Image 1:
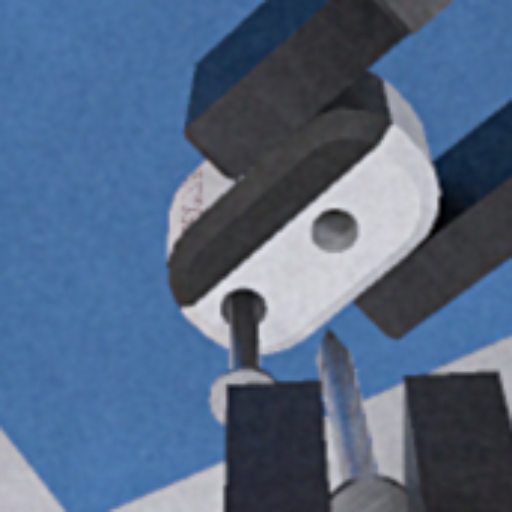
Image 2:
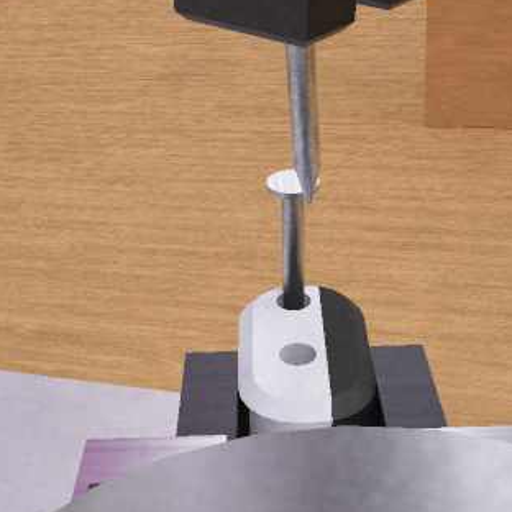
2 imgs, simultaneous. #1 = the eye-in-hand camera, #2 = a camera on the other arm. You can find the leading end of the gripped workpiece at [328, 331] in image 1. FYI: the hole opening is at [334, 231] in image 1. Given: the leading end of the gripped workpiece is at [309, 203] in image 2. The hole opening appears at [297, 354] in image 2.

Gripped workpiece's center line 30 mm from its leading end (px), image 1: [367, 506]
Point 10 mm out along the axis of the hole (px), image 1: [340, 271]
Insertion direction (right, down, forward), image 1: [-0.05, -0.62, 0.78]
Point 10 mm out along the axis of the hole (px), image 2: [297, 298]
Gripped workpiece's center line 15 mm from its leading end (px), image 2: [302, 91]
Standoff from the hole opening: 24.0 mm
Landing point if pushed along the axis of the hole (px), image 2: [308, 348]
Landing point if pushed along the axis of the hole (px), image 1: [316, 228]

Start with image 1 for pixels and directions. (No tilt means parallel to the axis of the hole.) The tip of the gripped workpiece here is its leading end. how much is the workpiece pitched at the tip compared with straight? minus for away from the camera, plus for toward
+2°

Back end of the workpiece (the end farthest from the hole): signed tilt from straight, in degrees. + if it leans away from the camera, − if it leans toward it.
2°

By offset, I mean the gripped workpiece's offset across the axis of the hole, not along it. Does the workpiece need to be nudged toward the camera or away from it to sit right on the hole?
Away from it

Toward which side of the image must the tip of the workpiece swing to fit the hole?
Right

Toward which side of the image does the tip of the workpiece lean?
Left
